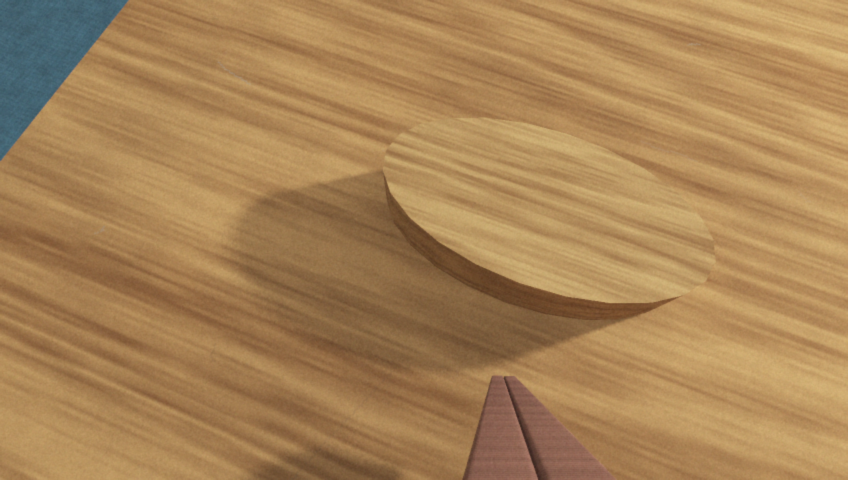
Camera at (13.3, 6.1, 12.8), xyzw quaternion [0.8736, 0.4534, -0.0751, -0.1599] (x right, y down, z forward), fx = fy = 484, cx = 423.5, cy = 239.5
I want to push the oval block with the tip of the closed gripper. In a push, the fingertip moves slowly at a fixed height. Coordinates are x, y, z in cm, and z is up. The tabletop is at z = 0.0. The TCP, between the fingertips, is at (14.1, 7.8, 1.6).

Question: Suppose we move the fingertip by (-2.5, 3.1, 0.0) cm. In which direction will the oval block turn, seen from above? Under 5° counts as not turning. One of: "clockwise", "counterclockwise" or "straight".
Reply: straight
